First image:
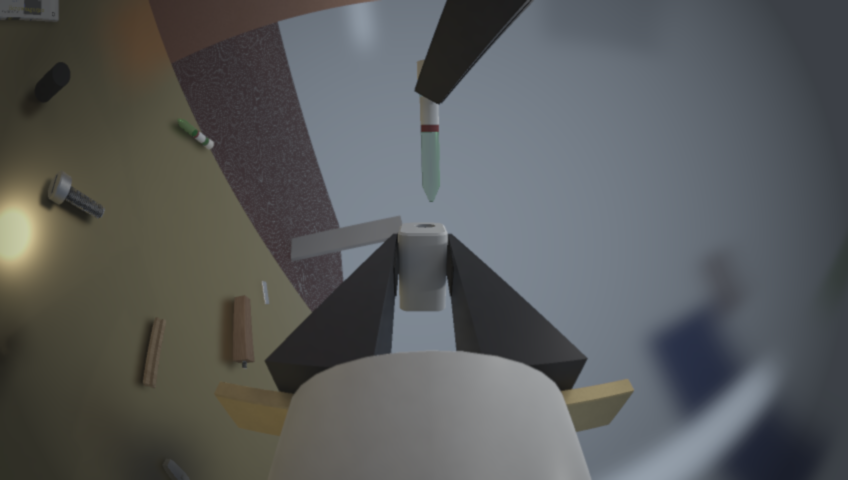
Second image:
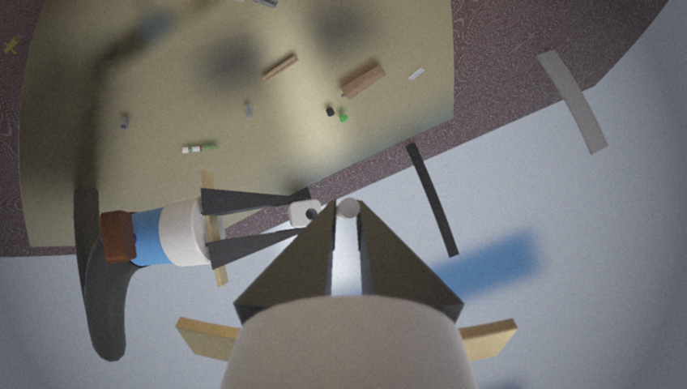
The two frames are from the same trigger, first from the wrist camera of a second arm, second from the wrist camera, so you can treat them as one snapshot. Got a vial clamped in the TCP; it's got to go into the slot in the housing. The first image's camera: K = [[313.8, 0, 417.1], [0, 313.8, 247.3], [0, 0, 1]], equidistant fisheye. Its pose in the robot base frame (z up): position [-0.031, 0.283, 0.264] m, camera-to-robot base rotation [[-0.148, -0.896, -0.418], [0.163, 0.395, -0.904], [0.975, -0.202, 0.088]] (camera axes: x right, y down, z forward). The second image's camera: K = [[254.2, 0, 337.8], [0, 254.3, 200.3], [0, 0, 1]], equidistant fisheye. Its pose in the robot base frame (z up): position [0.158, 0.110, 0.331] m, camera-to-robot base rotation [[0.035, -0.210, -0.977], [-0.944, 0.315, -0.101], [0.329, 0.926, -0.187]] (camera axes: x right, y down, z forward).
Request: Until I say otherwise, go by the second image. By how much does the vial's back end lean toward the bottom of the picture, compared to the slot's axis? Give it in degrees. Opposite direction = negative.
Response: -1

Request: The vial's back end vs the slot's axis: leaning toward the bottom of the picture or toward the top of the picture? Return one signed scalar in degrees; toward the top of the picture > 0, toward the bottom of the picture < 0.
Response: 1

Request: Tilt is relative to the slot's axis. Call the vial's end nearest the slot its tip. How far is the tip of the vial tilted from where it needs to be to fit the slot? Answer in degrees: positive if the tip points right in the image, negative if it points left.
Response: +5°

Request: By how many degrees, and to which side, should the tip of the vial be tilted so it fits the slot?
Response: 5° to the left

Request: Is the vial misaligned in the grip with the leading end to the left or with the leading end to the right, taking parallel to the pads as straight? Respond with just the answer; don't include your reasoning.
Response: Left

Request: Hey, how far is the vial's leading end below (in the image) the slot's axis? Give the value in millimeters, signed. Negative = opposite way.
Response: 1.2
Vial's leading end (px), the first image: (431, 201)
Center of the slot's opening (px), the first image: (424, 225)
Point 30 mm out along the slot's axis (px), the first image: (425, 173)
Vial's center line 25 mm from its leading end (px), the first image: (430, 162)
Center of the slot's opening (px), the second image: (311, 214)
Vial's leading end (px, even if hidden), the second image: (332, 215)
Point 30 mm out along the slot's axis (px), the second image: (315, 212)
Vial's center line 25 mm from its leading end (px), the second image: (336, 213)
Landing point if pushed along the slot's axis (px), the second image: (330, 215)
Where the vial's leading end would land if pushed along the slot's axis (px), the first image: (431, 220)

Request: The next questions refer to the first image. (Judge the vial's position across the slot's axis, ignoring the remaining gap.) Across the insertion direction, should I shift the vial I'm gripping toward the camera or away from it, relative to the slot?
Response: I should shift it toward the camera.

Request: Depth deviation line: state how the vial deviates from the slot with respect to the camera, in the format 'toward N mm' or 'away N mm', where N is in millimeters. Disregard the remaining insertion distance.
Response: away 19.0 mm
